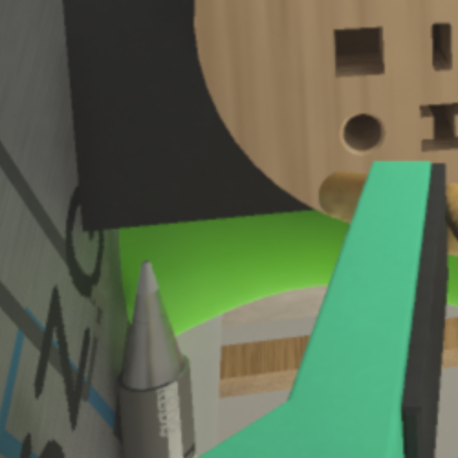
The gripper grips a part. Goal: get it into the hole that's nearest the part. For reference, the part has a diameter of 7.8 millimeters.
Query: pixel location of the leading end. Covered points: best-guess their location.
(339, 194)
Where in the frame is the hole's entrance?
(362, 133)
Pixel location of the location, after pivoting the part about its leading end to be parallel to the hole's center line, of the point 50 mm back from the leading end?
(340, 360)
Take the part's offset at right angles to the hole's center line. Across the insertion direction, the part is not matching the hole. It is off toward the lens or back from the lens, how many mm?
Back from the lens, 2 mm.
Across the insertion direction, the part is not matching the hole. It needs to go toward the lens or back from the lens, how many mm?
Toward the lens, 2 mm.
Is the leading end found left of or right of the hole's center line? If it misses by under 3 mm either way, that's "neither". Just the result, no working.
left
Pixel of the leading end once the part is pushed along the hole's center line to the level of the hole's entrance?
(339, 142)
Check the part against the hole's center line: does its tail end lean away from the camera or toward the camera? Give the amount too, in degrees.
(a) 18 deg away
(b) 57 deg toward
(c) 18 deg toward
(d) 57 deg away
c
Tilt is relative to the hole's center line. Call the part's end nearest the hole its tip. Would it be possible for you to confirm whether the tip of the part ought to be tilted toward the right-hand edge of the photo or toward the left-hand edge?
It ought to be tilted toward the right-hand edge.
